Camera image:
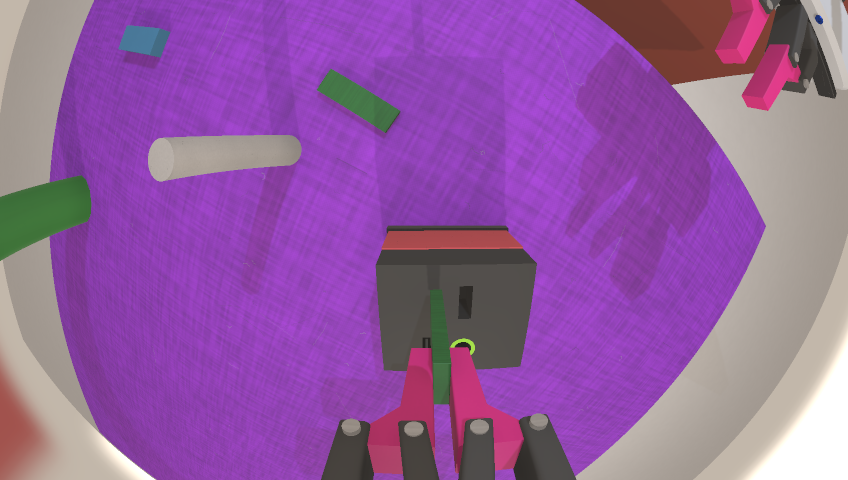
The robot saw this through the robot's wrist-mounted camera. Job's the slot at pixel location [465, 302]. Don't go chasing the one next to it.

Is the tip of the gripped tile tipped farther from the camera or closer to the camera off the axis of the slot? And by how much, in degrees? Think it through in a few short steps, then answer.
Tip at (435, 306)
50 mm back along its center line: (440, 372)
If it were straight, that would be at (441, 378)
The difference has a component of 5.2 px closer to the camera
At about 2.24 px/mm, that's 5.2 / 2.24 = 2.3 mm
Its rear end leans asin(2.3 / 50) = 3° that way, so its tip points farther from the camera
Final answer: Farther, 3°
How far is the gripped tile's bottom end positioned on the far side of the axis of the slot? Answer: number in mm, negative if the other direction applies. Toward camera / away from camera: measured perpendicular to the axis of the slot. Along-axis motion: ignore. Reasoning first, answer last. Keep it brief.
Tip at (435, 306), slot at (465, 302)
Gap along the axis ≈ 7.7 mm
Pushed straight in, it lands at (435, 298)
Its miss has a component of 9.1 px closer to the camera
Scale that way ≈ 1.78 px/mm
Offset = 9.1 / 1.78 = 5.1 mm
Final answer: -5.1
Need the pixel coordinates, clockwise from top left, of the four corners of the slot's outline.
(459, 286), (473, 286), (470, 318), (458, 319)
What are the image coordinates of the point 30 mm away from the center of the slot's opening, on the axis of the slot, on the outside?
(474, 336)
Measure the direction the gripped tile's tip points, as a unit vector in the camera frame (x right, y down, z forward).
[0.00, -0.24, 0.97]
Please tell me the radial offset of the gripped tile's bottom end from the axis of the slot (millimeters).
15.2 mm
